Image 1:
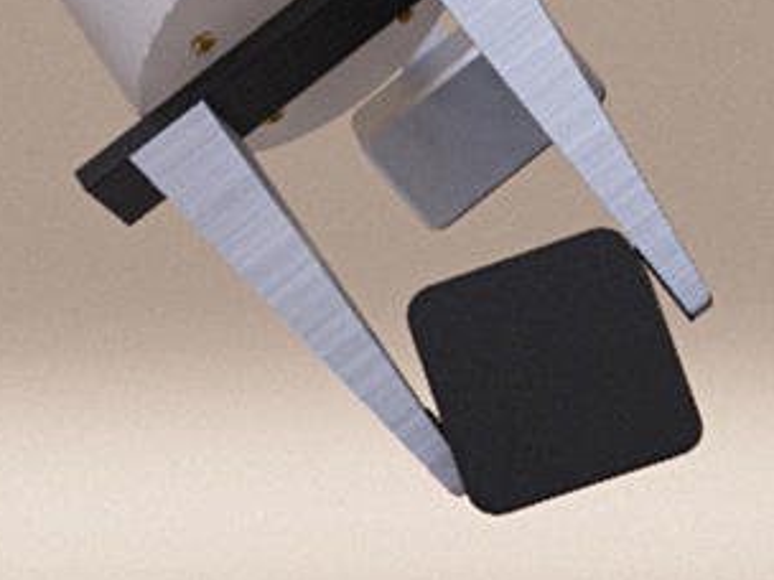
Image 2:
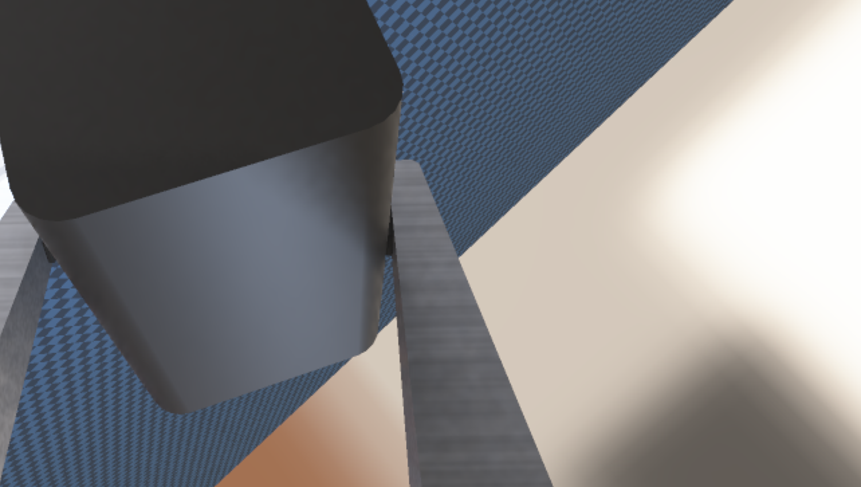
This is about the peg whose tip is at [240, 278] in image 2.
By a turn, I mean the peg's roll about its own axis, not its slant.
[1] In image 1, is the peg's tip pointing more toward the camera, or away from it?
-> toward
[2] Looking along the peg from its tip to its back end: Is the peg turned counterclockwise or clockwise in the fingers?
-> clockwise
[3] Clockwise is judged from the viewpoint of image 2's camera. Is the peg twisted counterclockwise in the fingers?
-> yes
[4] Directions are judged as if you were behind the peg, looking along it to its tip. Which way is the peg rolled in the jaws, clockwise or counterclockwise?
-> counterclockwise
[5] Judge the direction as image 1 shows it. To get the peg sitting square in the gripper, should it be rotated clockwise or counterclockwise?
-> counterclockwise
